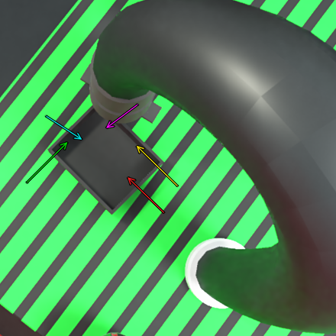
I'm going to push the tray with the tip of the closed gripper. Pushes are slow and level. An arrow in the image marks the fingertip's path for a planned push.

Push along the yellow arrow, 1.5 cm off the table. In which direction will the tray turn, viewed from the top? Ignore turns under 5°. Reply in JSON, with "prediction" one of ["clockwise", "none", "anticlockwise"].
{"prediction": "anticlockwise"}
